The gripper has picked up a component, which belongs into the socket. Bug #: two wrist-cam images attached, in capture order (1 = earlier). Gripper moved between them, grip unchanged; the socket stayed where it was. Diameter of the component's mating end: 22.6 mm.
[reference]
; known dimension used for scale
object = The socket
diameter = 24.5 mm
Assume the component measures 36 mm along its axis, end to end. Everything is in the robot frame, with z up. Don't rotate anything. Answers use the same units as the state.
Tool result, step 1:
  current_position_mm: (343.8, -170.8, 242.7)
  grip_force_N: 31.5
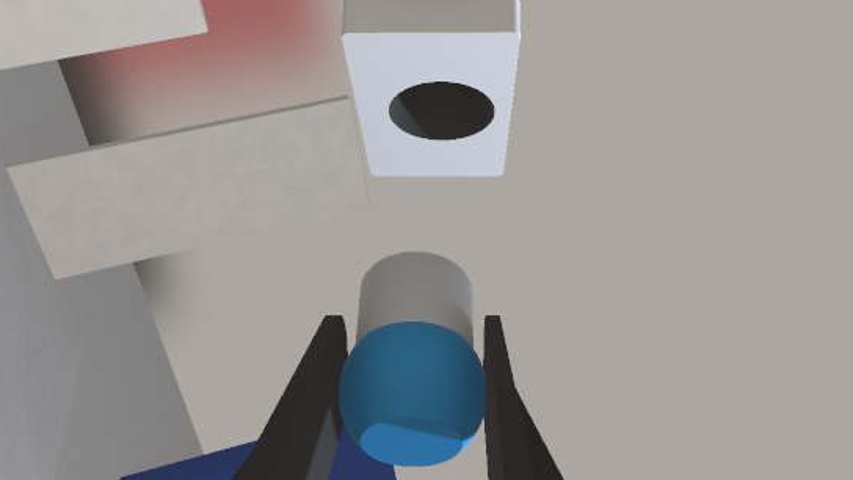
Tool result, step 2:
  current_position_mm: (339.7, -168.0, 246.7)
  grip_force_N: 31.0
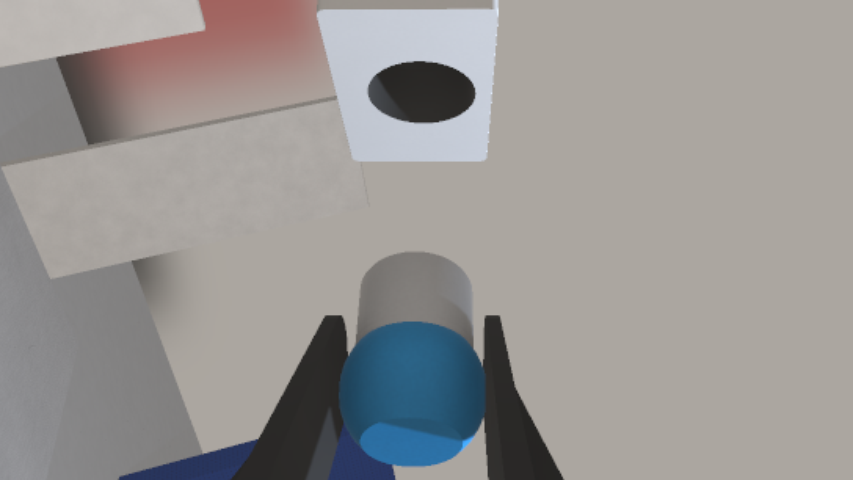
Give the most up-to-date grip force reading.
31.0 N
